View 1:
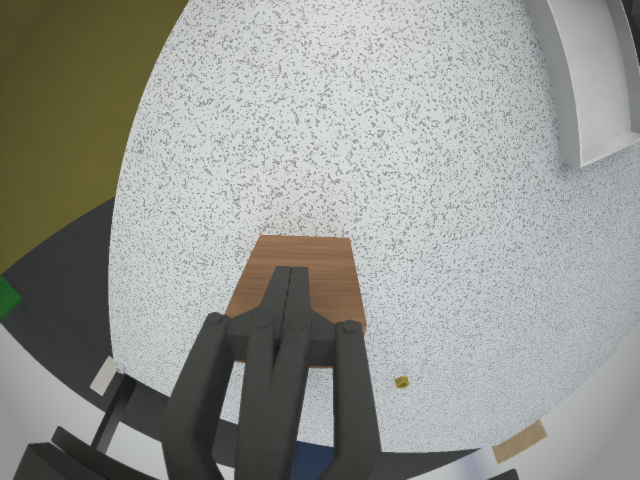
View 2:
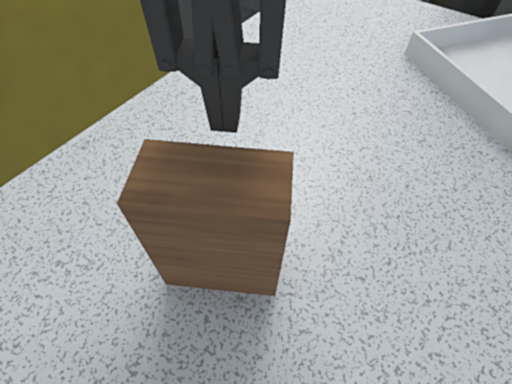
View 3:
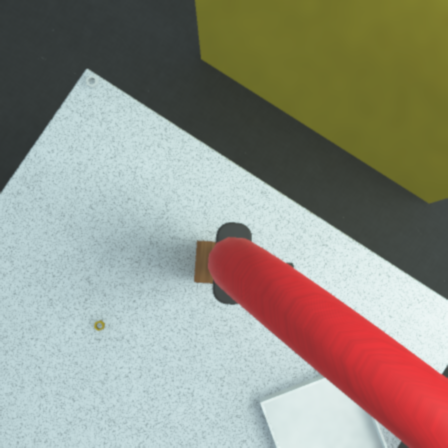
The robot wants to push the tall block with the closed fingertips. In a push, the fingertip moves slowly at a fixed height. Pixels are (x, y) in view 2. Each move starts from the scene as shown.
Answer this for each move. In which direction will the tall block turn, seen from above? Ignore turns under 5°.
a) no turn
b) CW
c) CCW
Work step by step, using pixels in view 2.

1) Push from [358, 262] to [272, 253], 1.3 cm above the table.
Center of mass: [219, 229]
Looking along the push, its line passes 0.3 cm right of the center of mass.
That leaves almost no lever to turn it.
Answer: a

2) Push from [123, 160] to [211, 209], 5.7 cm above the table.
Center of mass: [219, 229]
Looking along the push, its line passes 0.1 cm left of the center of mass.
That leaves almost no lever to turn it.
Answer: a

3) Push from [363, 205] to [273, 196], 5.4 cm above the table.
Center of mass: [219, 229]
Looking along the push, its line passes 1.7 cm right of the center of mass.
Pushing on the right turns it counterclockwise.
Answer: c
